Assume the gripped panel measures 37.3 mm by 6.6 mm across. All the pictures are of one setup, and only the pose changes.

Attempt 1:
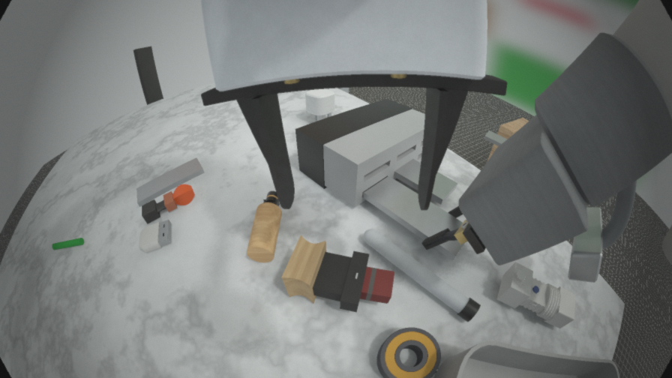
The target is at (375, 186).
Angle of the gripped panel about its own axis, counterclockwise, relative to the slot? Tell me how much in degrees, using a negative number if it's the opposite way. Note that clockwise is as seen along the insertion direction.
0
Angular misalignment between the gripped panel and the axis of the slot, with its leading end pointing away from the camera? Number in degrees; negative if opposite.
-1
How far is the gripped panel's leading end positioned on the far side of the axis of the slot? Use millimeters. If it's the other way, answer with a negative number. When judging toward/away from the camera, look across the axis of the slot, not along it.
0.2

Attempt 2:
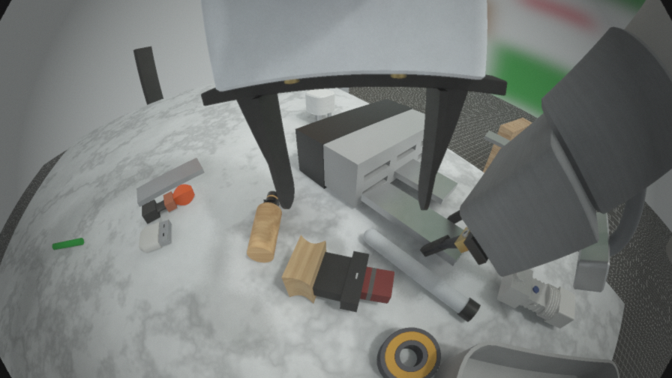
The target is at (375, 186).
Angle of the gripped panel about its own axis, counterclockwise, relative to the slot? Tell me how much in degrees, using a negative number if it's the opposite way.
-8
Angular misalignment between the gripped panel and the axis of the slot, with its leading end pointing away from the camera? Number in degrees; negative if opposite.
3
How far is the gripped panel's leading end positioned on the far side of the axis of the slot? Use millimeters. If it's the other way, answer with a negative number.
-4.4

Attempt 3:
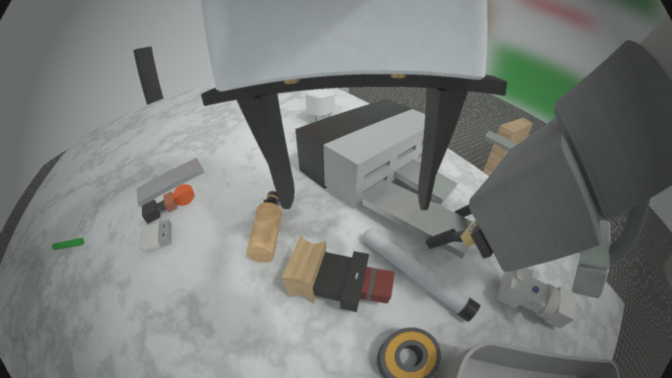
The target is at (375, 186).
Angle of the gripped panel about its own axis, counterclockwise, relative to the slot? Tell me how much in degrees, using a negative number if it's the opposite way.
0
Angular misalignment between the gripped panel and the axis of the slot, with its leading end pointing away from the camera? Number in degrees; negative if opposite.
0
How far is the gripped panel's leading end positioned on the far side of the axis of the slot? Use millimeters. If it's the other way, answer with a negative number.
-5.1

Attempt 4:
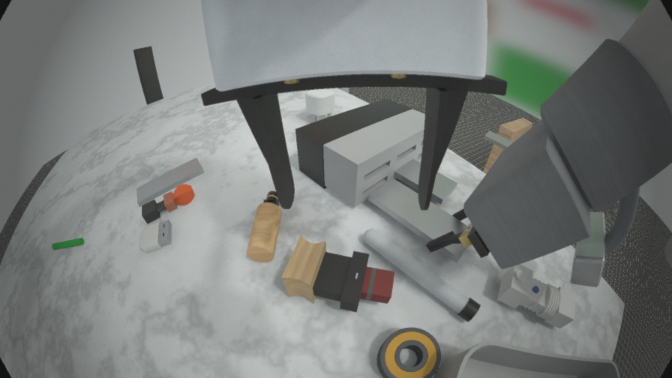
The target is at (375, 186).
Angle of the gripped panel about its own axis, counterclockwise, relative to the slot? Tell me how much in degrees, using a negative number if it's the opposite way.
-1
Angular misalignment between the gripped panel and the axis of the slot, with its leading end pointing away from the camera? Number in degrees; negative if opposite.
1
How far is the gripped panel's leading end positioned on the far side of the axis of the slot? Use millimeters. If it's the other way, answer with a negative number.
4.0

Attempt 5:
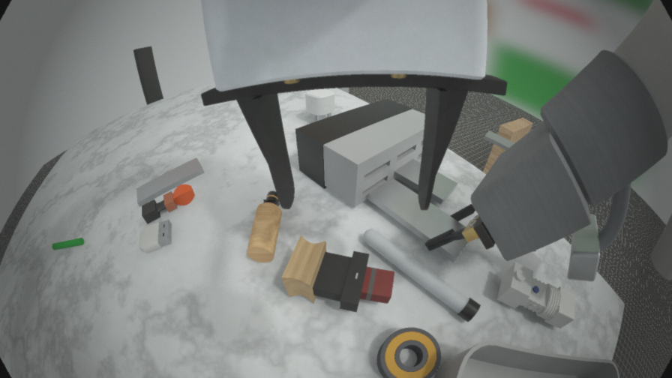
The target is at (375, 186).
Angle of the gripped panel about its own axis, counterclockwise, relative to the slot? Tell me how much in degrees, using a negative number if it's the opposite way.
-1
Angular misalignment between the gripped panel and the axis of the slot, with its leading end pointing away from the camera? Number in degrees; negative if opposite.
1
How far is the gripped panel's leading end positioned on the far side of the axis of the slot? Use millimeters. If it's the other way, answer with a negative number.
6.7

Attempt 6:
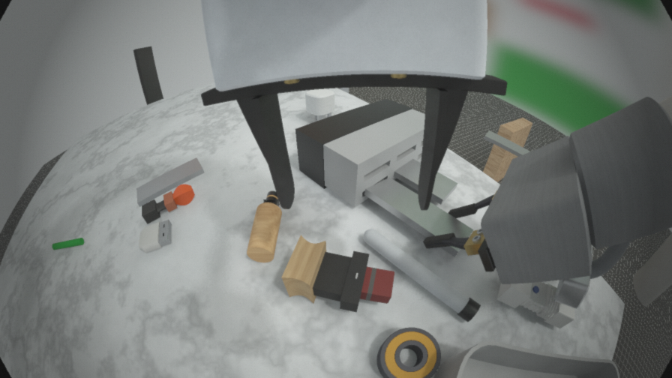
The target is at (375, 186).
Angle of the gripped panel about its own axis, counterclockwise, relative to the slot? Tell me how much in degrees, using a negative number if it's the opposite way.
-8
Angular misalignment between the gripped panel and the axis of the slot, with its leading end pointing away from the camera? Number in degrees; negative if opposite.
1
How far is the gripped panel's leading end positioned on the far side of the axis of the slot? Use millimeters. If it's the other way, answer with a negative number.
1.8

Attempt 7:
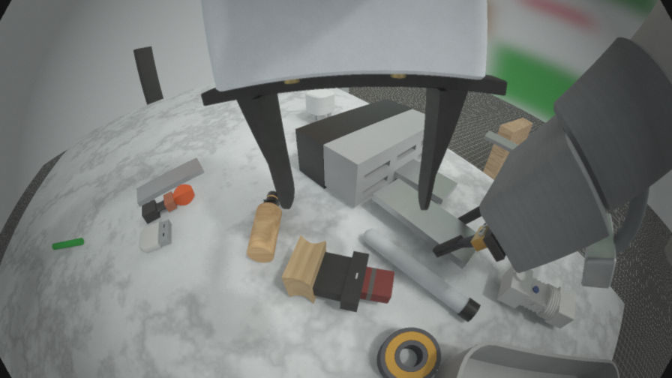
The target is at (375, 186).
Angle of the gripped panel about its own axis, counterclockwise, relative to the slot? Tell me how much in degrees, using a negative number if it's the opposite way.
-2
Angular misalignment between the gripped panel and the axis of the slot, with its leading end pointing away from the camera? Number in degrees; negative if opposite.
0
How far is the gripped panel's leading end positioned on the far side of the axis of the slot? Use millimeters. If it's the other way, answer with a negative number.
-3.5

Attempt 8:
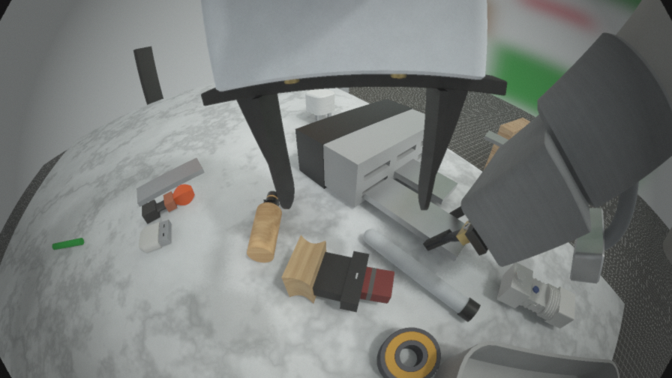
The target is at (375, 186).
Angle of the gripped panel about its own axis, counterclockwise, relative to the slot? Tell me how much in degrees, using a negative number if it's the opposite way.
0
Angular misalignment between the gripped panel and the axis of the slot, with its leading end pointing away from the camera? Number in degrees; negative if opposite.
0
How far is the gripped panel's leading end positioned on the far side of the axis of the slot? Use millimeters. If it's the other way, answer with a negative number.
0.0
